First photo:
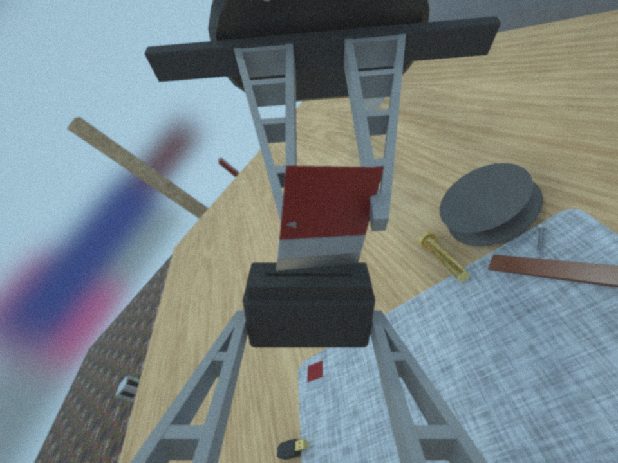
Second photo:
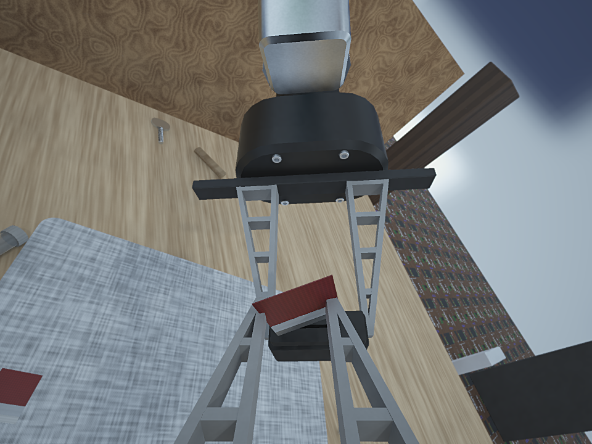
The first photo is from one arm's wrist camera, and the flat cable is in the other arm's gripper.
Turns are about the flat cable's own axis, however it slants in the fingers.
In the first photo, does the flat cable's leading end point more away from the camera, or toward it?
away

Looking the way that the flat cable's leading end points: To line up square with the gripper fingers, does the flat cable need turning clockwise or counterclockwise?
clockwise

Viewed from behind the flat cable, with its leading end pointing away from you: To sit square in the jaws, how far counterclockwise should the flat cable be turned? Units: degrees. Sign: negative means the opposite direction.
-16.1

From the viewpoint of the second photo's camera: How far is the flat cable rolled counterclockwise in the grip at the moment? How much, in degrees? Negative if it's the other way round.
16.1
